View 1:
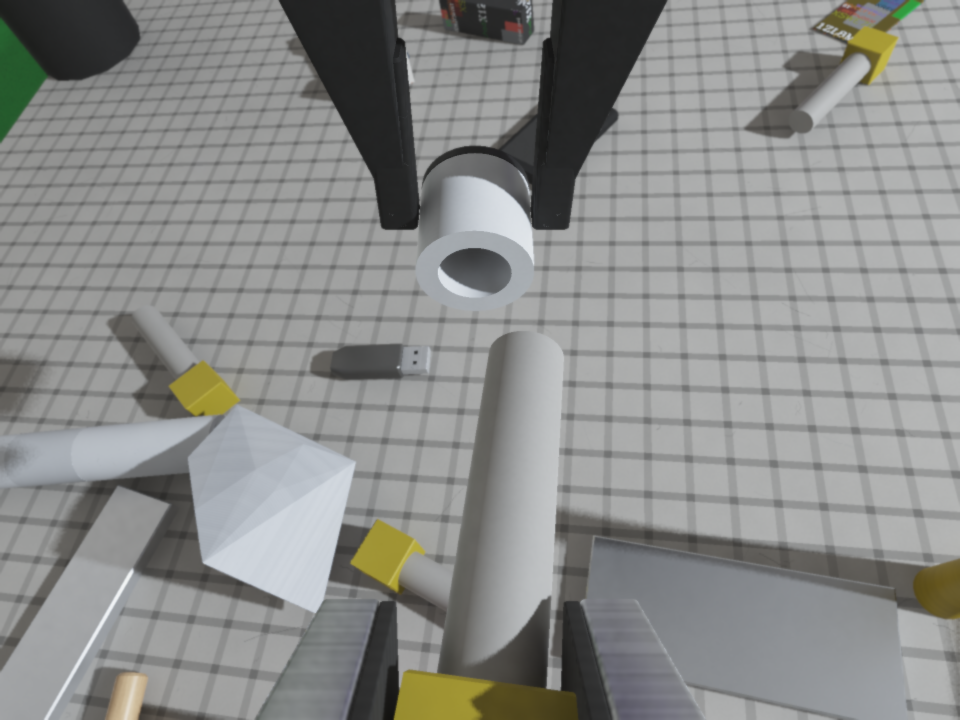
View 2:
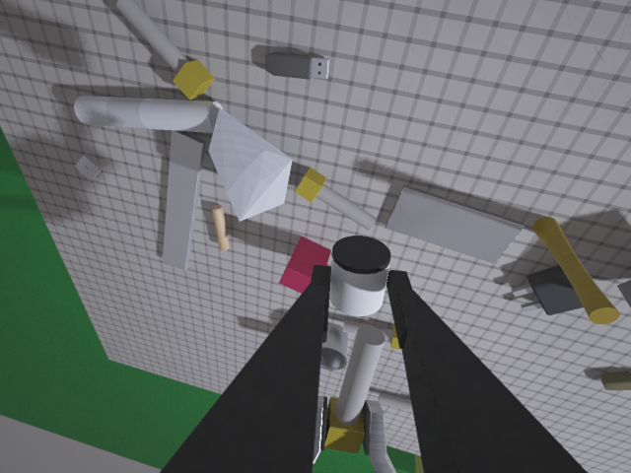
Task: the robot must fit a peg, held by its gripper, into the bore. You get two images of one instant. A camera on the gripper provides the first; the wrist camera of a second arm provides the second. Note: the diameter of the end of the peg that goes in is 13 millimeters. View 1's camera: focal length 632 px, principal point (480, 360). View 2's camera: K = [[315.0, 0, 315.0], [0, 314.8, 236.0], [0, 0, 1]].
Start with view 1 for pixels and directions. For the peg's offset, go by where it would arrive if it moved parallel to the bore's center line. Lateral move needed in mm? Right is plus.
-9.0 mm

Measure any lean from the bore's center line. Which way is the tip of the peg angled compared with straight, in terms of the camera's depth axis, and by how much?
Away from the camera, 9°

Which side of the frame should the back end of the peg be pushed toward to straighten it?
Right

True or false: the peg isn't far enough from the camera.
True

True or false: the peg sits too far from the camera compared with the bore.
False
